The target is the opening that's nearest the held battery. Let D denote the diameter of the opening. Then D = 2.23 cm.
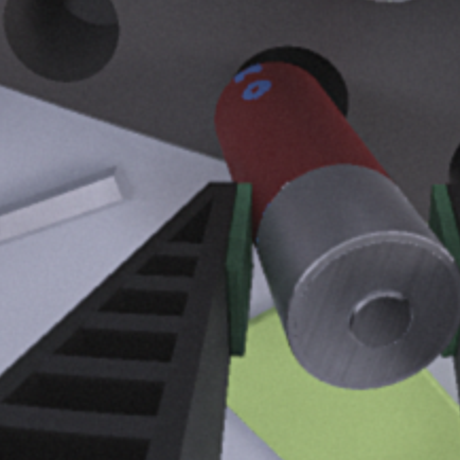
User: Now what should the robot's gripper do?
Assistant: Tilt the held battery's rear end 12° left and 7° away from the camera, pivoting on its tip. Move the held battery 2.8 mm right and 2.1 mm toward the camera. Then push it straight in.
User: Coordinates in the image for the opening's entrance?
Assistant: (288,102)
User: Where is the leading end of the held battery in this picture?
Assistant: (271,117)
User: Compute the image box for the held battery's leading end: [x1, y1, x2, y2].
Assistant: [214, 62, 327, 170]
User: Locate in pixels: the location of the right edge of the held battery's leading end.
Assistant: (327,118)
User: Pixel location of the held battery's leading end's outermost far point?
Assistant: (268,170)
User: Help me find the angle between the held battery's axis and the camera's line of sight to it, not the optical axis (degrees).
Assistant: 21
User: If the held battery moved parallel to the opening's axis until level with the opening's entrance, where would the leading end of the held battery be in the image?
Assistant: (272,111)
